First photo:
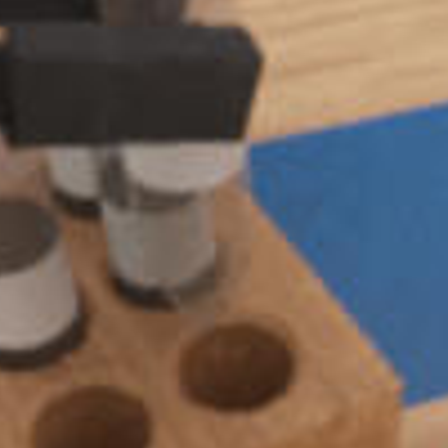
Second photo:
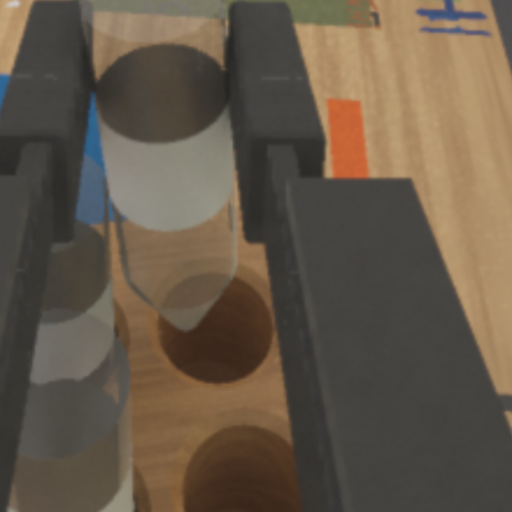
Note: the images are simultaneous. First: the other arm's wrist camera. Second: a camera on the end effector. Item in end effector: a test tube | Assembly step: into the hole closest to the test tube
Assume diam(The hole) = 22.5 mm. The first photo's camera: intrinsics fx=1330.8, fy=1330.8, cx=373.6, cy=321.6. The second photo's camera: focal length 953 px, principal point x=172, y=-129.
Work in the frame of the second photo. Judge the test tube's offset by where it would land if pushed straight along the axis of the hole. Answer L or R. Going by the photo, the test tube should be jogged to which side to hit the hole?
R
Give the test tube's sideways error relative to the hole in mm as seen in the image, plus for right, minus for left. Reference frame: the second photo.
-5.7 mm
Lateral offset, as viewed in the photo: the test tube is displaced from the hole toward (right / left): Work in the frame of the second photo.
Left
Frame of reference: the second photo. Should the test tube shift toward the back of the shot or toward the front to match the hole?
Toward the back
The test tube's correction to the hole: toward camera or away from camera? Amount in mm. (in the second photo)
Away from camera, 3.8 mm.
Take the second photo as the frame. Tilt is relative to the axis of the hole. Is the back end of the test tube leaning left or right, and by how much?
Left, 5°
